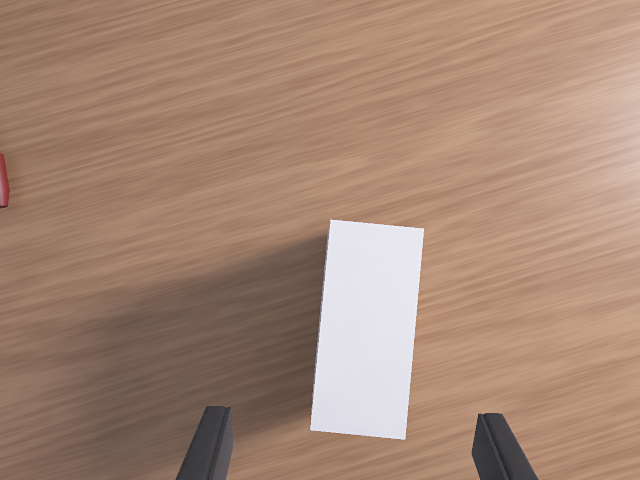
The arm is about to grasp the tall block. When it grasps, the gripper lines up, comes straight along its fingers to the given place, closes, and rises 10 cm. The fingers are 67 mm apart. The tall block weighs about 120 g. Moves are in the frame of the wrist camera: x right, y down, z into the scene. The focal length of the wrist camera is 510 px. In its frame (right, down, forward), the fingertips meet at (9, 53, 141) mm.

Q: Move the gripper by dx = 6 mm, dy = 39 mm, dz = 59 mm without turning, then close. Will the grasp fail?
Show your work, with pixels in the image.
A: Open fingertips: (272, 472) and (443, 477)
Their height above the table: 25 mm
Way in: clear.
Between the pads: nothing. They close 24 mm to the side of it.
Answer: Yes.
